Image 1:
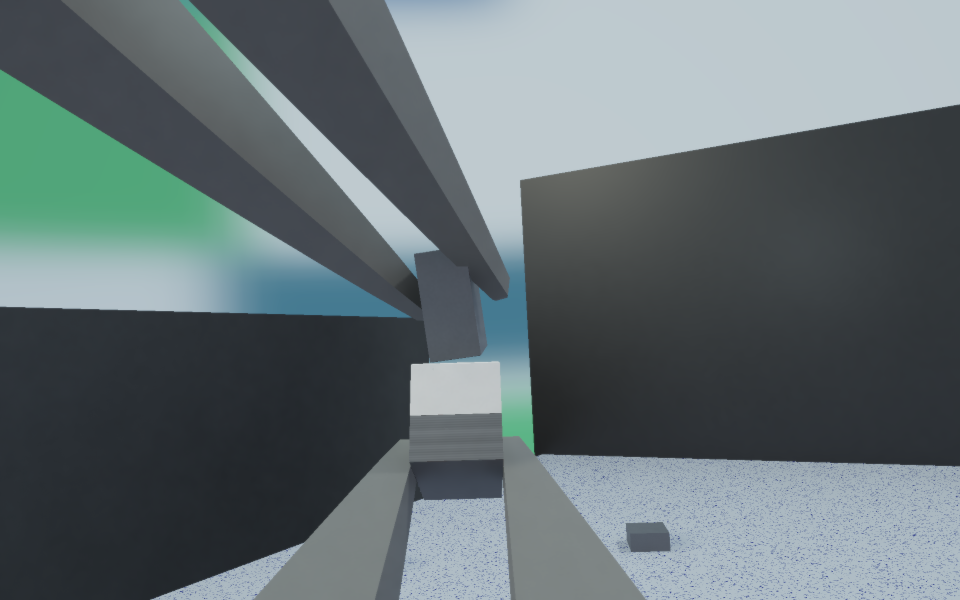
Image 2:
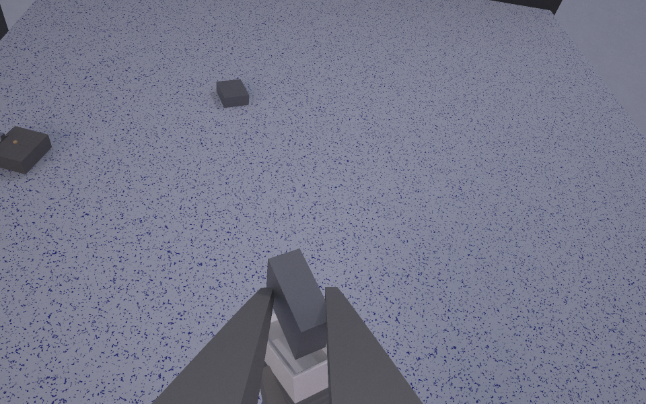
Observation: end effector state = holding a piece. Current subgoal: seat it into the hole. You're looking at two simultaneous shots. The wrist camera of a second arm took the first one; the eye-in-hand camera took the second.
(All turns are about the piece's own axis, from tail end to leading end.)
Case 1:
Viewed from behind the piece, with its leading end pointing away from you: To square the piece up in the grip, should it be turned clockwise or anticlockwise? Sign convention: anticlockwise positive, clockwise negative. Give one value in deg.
-24.3
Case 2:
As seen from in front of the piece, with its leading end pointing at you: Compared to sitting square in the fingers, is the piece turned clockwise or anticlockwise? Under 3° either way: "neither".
Clockwise
